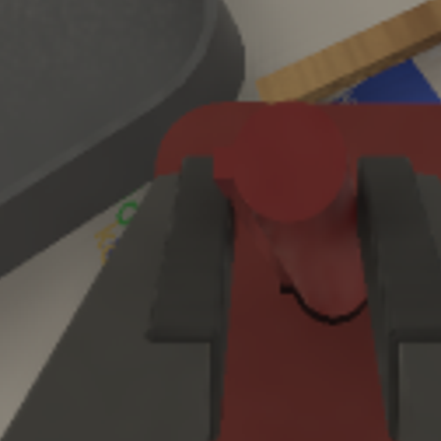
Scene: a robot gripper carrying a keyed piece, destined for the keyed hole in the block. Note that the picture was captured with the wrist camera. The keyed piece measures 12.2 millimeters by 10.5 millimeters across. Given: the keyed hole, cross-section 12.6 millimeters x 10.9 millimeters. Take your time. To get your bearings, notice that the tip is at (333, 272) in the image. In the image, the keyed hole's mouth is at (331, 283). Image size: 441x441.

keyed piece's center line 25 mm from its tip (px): (319, 238)
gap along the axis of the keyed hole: 3.0 mm
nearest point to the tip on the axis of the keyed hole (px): (332, 272)
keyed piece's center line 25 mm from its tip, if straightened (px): (339, 177)
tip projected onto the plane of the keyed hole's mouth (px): (332, 282)

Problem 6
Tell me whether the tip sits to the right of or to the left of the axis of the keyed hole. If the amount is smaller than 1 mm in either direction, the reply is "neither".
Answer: neither

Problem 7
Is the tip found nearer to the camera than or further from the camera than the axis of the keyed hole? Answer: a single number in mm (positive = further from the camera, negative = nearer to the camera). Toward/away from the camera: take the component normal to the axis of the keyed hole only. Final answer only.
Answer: 0.0

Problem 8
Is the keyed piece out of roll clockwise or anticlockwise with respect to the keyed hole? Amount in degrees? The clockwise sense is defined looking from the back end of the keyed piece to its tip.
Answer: 0 degrees

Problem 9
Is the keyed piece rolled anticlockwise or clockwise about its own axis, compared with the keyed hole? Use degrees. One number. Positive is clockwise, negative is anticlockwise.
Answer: 0

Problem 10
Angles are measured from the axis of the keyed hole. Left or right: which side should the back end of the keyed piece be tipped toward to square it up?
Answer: Right

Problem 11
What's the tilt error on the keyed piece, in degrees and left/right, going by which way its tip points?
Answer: 4° right

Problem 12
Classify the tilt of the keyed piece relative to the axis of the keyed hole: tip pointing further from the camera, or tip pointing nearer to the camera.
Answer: further
